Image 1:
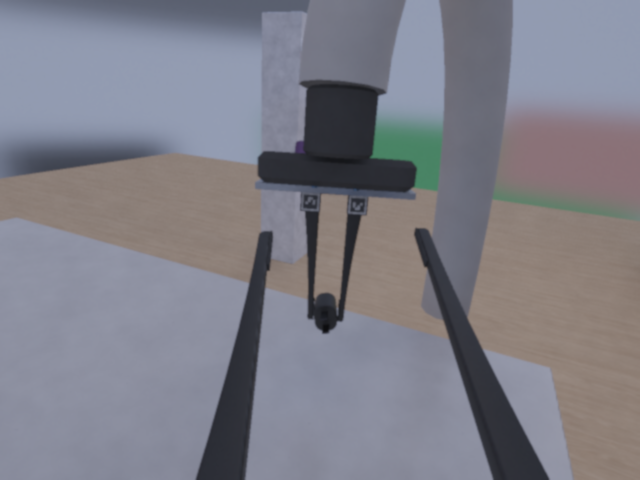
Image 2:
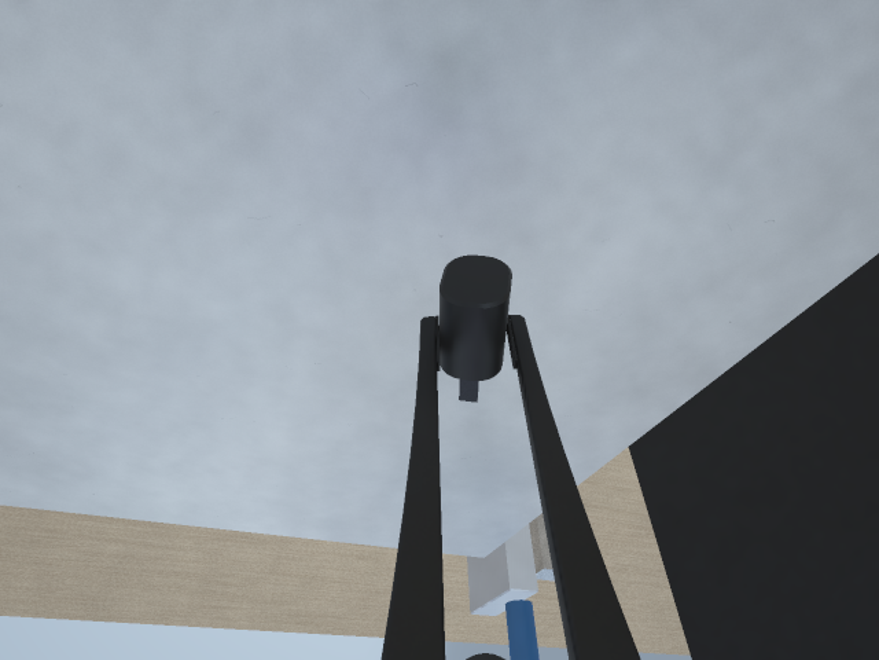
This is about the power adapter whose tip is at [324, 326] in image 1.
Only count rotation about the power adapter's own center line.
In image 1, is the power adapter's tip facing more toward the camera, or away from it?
Toward
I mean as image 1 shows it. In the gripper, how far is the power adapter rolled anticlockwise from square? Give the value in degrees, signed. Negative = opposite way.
11
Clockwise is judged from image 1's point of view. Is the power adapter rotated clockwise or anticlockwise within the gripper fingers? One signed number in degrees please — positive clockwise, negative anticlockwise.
-11
